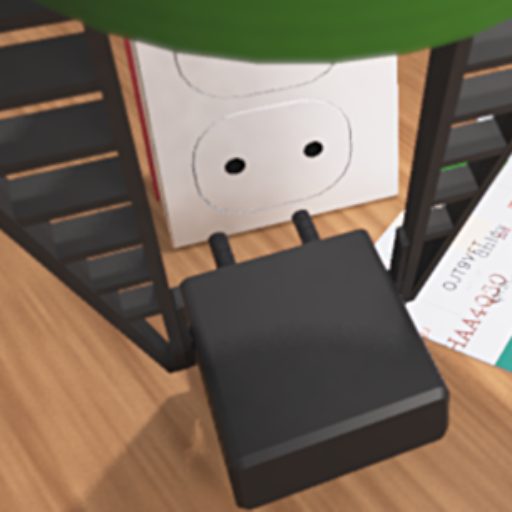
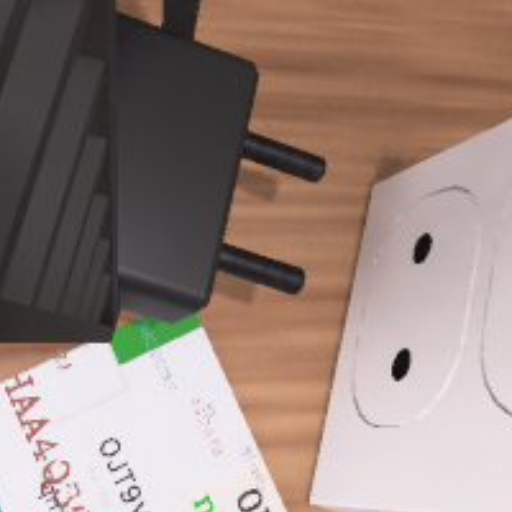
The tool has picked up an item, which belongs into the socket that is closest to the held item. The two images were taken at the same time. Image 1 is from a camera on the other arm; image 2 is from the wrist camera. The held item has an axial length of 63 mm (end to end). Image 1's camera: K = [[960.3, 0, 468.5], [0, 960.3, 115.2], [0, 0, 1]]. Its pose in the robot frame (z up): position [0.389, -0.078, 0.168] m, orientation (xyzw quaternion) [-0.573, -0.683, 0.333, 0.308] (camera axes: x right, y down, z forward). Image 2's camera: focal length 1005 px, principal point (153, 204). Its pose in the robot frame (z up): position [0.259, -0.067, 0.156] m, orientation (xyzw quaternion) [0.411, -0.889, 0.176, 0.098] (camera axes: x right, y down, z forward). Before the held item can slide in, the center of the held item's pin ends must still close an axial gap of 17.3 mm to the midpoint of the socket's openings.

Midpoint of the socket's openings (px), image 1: (274, 157)
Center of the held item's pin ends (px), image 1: (259, 226)
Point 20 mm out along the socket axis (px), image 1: (296, 210)
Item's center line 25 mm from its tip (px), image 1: (289, 304)
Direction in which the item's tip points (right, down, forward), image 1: [-0.41, -0.57, 0.71]
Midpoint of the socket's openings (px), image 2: (412, 305)
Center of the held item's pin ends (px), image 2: (311, 225)
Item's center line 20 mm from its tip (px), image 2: (194, 186)
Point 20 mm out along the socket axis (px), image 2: (298, 263)
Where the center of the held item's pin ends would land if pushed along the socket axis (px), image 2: (405, 261)
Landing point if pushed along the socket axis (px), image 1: (242, 179)

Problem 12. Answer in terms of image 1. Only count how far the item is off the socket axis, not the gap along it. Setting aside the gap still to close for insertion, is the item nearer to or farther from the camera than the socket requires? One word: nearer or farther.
farther

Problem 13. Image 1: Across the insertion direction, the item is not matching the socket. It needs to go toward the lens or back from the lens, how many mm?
Toward the lens, 2.9 mm.

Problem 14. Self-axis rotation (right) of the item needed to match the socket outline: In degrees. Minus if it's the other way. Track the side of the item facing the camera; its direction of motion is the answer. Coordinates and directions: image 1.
1

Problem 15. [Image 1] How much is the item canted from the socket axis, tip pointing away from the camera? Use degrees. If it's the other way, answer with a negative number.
-1

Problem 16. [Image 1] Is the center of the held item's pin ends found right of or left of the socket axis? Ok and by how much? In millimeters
8.9 mm left

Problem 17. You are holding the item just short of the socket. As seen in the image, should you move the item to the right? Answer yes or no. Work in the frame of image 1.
Yes

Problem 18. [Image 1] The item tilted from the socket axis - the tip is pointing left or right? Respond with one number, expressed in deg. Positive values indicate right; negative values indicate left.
-1

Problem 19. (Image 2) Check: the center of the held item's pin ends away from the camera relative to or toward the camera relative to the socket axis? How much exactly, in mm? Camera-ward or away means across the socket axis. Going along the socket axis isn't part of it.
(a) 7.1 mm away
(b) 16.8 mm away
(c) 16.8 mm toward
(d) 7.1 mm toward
a
